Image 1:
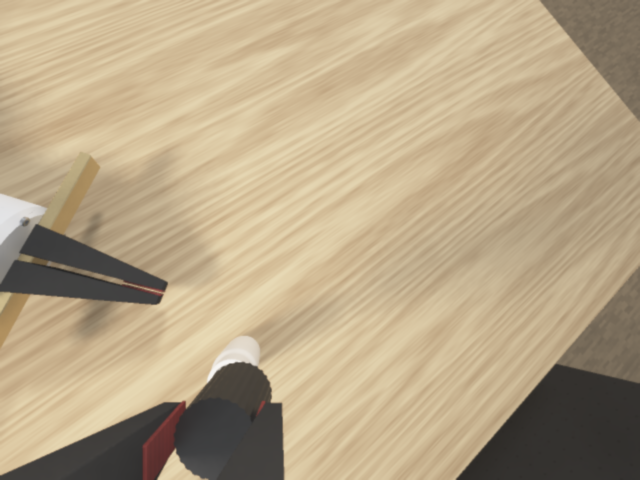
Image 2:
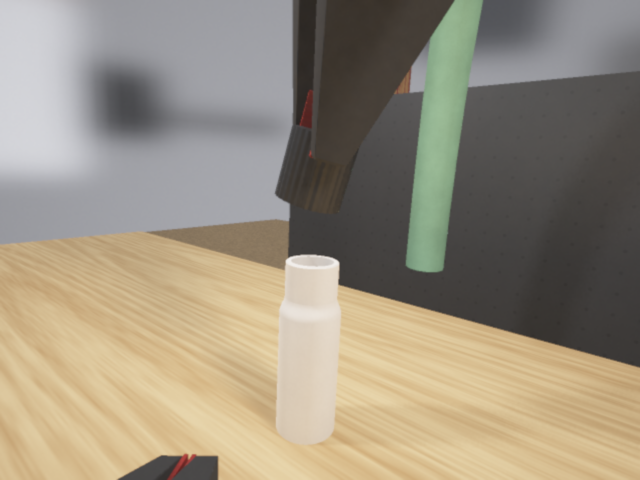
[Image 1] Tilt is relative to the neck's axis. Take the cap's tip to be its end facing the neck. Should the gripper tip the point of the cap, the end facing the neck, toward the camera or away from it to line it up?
Away from it
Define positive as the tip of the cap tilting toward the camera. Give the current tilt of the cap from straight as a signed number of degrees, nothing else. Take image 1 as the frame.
14.3
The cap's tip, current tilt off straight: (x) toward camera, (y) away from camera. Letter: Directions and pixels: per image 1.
x
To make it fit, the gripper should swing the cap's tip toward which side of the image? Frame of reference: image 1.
Left
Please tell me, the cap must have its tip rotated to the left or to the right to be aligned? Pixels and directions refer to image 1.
To the left.
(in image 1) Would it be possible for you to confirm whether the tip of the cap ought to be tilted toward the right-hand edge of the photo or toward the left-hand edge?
It ought to be tilted toward the left-hand edge.
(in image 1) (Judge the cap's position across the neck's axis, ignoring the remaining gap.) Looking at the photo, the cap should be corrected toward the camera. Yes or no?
No
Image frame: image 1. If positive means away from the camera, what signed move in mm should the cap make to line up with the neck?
+3.7 mm
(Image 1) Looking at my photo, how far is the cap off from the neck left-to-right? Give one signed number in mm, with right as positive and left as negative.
+6.0 mm
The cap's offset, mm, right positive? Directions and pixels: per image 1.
6.0 mm
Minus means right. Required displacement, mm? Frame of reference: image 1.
6.0 mm
